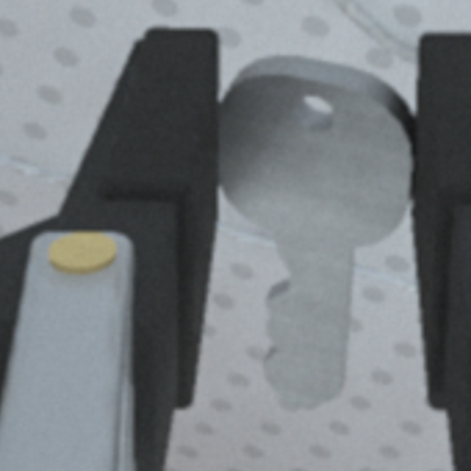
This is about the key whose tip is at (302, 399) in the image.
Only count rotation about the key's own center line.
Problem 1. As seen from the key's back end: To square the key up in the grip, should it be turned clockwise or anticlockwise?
anticlockwise
